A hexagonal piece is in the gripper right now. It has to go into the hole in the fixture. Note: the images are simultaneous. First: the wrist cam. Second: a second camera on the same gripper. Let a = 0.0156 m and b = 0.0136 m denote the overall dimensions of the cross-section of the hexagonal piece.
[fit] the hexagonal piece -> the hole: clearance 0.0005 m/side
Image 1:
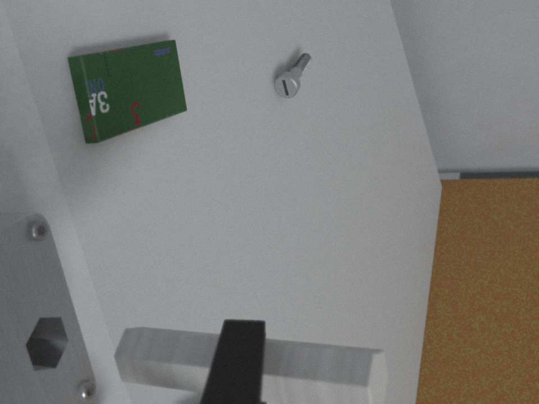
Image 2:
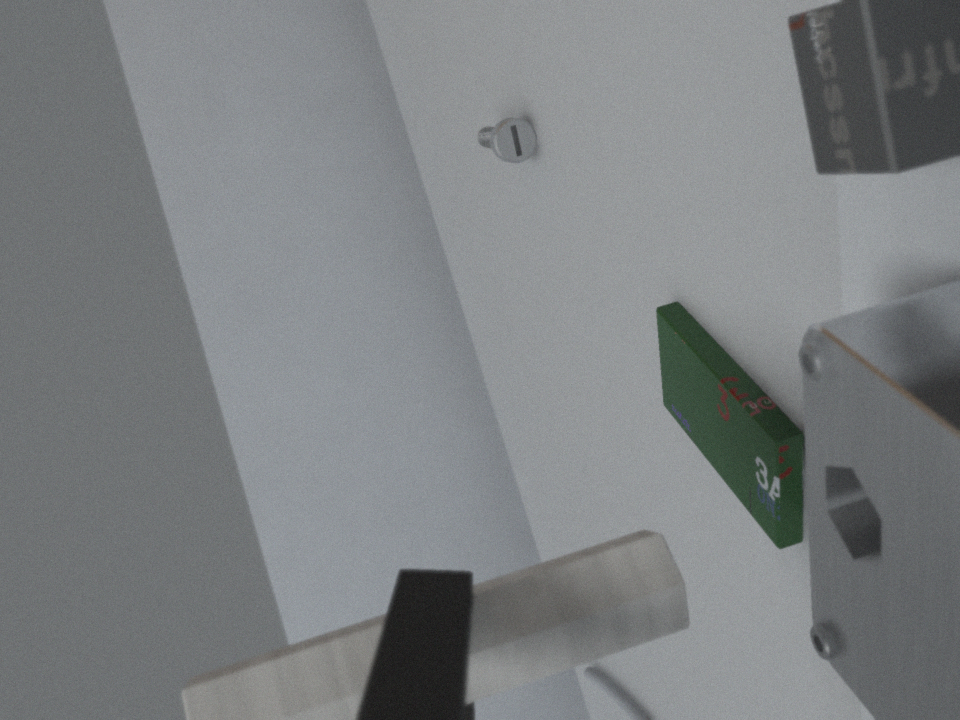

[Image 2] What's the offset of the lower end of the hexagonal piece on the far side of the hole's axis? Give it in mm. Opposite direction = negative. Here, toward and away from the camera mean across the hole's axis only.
0.1
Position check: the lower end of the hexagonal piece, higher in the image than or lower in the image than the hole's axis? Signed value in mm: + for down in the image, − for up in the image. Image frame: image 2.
0.0
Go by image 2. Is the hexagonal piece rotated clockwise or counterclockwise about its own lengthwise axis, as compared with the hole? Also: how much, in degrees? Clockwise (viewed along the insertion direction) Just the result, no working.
counterclockwise, 1.4°
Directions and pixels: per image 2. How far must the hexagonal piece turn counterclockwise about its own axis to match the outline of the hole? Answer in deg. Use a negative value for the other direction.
-1.4
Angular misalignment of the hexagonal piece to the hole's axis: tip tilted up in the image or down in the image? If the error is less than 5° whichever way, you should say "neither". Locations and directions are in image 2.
neither
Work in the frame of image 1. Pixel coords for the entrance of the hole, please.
(47, 343)
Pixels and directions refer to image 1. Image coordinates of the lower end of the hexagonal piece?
(131, 353)
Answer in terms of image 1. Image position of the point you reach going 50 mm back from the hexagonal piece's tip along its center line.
(306, 373)
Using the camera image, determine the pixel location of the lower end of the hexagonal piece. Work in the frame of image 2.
(668, 576)
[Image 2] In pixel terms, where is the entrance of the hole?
(852, 514)
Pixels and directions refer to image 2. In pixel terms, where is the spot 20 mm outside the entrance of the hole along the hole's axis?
(727, 557)
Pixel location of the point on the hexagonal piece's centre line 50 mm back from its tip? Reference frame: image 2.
(325, 691)
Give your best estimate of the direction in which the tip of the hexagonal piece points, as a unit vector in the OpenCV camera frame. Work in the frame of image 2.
[0.95, -0.28, 0.16]
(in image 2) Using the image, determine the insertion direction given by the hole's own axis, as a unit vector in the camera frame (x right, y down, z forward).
[0.95, -0.28, 0.16]
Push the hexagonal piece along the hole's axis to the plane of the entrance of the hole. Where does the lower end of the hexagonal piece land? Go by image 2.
(852, 514)
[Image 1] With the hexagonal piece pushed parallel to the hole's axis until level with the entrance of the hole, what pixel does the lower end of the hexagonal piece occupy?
(48, 343)
